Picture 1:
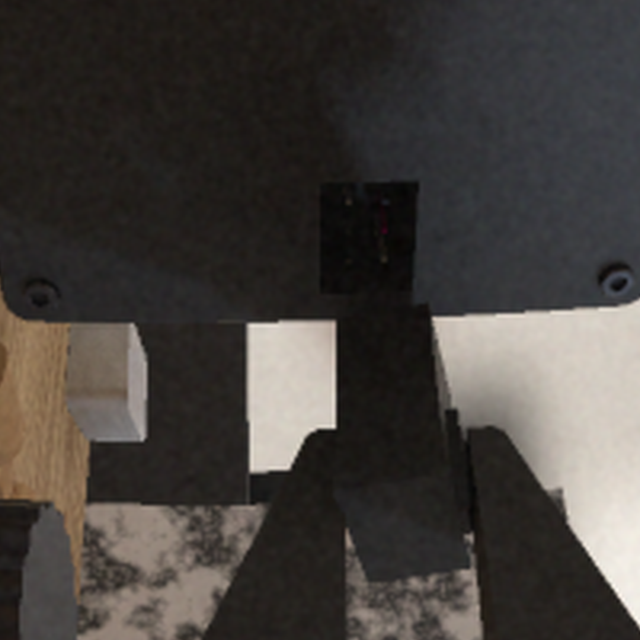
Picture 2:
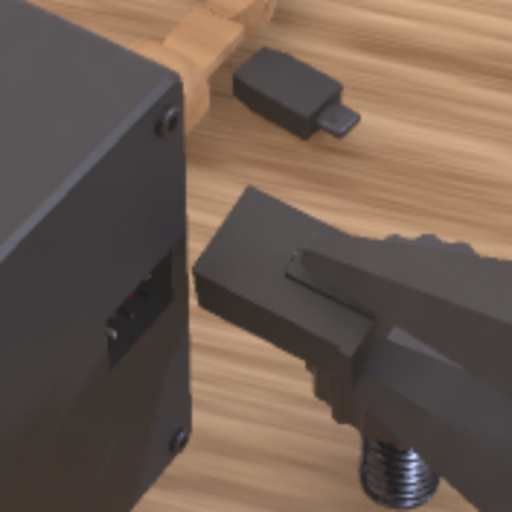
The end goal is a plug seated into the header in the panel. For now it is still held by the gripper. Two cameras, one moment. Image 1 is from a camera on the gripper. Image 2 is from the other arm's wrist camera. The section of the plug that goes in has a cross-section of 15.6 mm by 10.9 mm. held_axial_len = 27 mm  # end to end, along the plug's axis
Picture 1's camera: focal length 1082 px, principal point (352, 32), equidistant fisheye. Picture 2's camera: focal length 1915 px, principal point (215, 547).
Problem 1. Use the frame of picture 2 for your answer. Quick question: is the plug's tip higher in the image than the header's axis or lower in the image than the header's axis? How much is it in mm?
Higher, 13.5 mm
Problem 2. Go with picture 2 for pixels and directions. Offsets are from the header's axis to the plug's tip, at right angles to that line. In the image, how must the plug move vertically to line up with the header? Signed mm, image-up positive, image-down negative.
-13.5 mm
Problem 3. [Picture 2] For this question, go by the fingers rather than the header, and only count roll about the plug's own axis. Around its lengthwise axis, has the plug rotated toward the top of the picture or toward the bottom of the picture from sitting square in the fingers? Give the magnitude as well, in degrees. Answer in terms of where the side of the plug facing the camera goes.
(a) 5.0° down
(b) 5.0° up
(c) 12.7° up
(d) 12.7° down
d
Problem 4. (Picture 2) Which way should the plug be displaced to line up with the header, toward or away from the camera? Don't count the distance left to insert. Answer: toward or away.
toward
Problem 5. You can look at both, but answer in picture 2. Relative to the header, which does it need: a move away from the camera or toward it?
toward
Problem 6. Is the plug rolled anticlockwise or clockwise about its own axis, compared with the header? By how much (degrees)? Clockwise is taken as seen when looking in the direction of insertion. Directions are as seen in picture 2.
Anticlockwise, 13.2°
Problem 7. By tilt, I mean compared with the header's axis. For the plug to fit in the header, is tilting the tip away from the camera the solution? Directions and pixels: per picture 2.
Yes
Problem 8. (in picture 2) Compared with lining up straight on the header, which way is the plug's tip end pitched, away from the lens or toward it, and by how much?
Toward the lens, 3.7°
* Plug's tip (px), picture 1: (394, 356)
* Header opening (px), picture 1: (367, 239)
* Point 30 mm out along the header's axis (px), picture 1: (392, 425)
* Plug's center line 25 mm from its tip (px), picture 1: (405, 520)
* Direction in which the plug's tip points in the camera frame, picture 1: [-0.01, -0.45, 0.89]
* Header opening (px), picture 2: (140, 310)
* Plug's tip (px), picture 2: (222, 245)
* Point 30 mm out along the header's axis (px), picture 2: (318, 404)
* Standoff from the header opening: 4.5 mm
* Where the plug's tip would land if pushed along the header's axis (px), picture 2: (196, 232)
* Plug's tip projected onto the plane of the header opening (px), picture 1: (391, 332)
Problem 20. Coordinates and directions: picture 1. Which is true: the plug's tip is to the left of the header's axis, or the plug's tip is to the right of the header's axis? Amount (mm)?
Right, 1.2 mm
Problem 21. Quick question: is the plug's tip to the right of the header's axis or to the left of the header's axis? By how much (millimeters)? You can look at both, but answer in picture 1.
Right, 1.2 mm
